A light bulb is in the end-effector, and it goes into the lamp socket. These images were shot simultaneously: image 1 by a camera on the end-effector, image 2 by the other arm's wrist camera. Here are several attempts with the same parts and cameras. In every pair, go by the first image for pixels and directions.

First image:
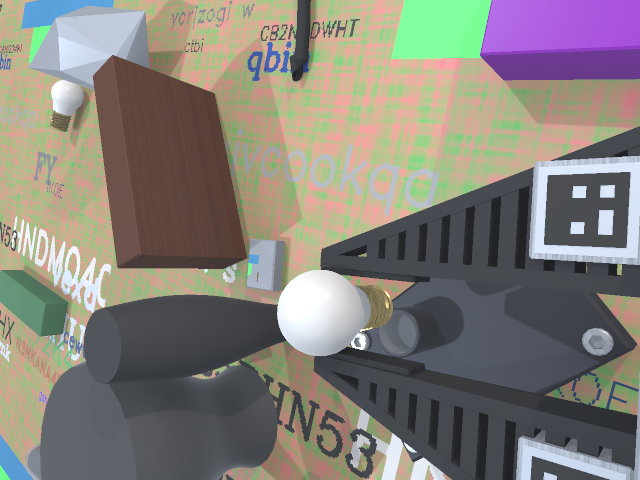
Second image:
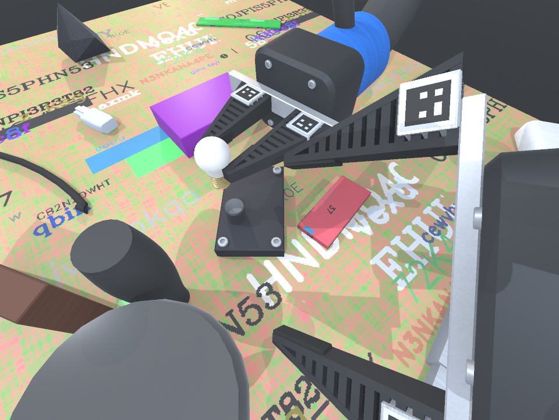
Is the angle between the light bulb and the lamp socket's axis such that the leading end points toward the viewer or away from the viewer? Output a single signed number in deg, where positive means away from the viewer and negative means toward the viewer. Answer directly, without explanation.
0

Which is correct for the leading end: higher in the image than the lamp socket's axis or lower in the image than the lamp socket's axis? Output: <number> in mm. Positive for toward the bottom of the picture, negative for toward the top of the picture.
-8.5

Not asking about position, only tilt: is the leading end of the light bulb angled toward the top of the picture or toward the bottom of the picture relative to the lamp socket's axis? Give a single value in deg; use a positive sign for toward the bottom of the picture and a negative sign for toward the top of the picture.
0

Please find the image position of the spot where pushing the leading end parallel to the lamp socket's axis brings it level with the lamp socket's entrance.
(403, 303)

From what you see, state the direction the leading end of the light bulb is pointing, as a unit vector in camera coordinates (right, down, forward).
[0.61, 0.05, 0.79]

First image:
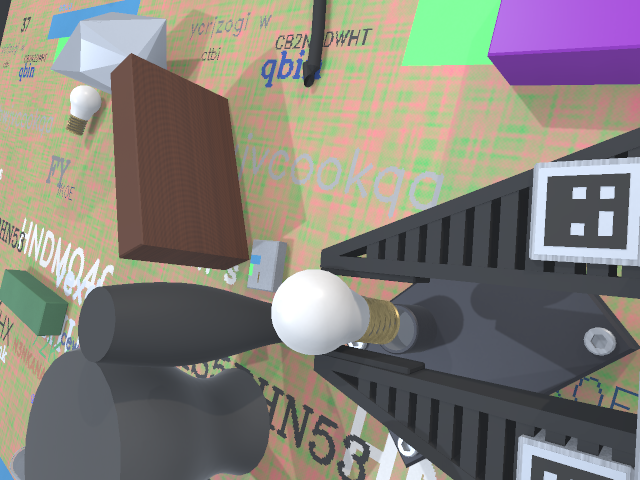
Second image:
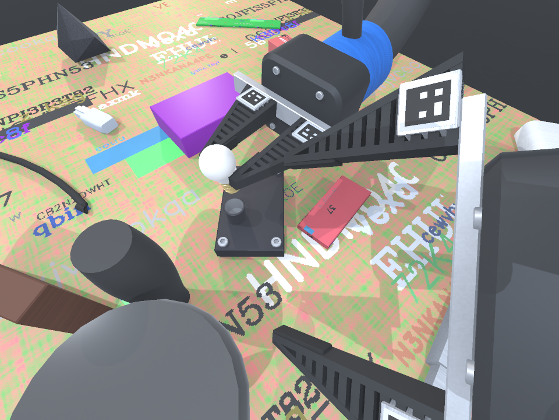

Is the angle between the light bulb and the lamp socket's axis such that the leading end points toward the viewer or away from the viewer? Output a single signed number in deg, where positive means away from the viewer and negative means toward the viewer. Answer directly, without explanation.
-11

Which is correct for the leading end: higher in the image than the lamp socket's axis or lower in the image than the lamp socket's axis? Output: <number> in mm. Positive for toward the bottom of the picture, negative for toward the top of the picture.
-1.8

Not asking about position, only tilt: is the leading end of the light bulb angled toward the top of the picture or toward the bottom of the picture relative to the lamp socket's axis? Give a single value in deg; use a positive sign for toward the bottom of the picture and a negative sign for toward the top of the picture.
6

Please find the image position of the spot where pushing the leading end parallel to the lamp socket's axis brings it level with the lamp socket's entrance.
(410, 322)

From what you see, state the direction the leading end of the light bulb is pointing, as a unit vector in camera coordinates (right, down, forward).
[0.75, 0.21, 0.62]

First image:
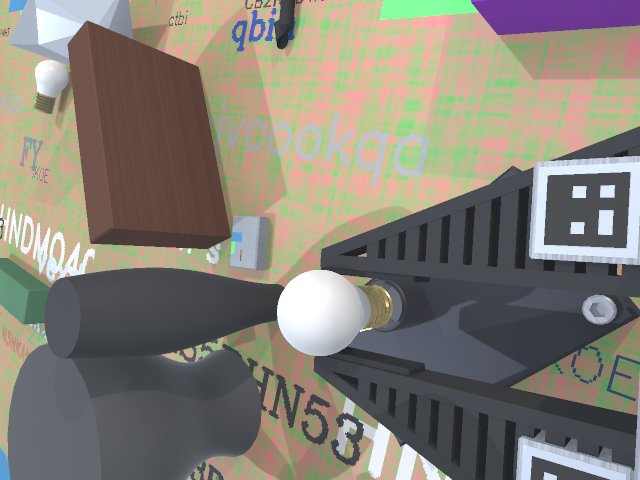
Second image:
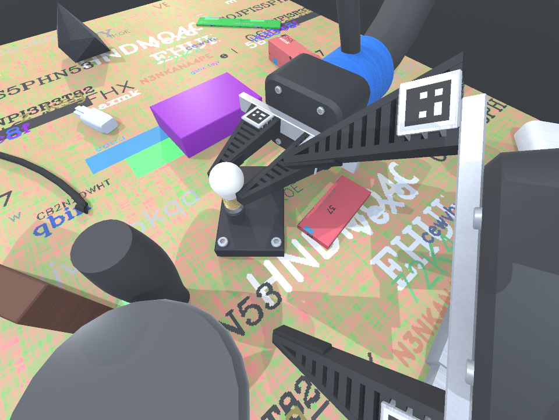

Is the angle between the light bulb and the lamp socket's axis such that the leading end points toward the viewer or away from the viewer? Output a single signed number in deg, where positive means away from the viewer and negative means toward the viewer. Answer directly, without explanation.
0

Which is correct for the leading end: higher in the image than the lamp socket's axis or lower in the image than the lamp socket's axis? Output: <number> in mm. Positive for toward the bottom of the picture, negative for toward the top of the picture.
0.0

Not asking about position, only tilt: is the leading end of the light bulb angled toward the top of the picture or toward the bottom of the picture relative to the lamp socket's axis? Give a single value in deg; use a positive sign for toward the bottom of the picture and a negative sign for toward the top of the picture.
0

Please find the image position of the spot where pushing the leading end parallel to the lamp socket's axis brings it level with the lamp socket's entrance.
(382, 305)

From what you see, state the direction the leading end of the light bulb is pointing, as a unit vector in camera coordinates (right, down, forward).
[0.62, 0.05, 0.79]
